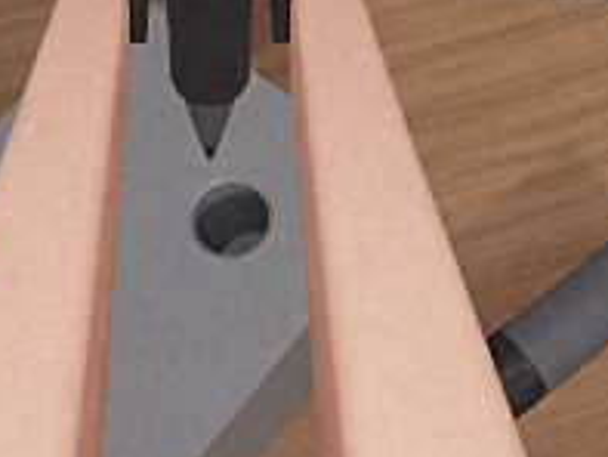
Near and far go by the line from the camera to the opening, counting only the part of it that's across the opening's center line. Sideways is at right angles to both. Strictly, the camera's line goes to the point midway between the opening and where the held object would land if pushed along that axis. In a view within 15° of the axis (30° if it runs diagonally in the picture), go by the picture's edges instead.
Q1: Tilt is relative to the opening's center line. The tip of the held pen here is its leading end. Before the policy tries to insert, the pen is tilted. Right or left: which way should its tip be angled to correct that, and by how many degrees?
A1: Right, 11 degrees
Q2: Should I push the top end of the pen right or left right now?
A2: Left
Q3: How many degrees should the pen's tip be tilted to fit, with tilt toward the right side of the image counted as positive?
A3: 11°
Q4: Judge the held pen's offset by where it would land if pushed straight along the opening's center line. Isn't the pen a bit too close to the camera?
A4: No
